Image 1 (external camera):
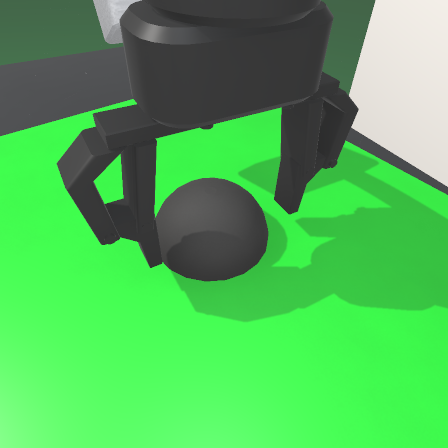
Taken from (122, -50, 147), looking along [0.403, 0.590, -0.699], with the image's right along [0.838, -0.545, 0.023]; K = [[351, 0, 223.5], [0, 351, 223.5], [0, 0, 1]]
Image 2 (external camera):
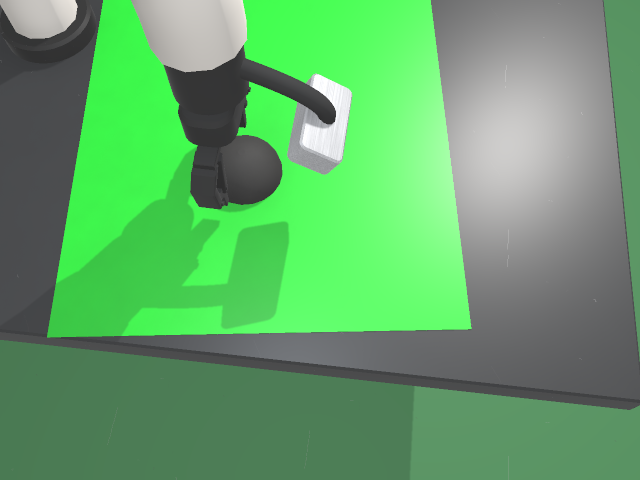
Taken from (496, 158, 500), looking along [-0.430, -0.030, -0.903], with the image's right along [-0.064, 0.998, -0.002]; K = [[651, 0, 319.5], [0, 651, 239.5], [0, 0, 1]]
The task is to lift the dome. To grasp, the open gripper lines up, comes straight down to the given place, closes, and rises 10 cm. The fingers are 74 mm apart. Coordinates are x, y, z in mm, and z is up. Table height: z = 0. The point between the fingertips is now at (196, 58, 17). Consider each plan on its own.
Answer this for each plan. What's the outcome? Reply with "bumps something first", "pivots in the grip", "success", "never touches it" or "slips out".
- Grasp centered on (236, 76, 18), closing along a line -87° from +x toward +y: never touches it
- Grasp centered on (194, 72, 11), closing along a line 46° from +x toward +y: success
